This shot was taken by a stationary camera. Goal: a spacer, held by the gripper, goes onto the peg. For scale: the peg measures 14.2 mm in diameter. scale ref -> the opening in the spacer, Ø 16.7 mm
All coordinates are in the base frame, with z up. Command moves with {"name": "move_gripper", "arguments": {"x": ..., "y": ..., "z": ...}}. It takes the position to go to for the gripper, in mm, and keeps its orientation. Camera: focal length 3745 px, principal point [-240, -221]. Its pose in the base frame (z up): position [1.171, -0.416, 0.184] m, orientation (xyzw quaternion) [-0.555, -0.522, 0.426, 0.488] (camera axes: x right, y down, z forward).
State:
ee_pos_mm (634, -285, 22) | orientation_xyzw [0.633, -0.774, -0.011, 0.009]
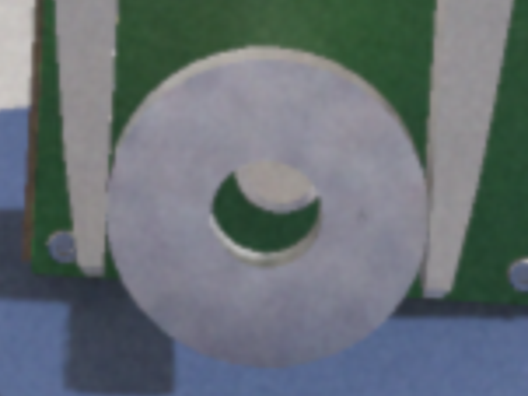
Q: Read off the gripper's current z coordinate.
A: 22 mm
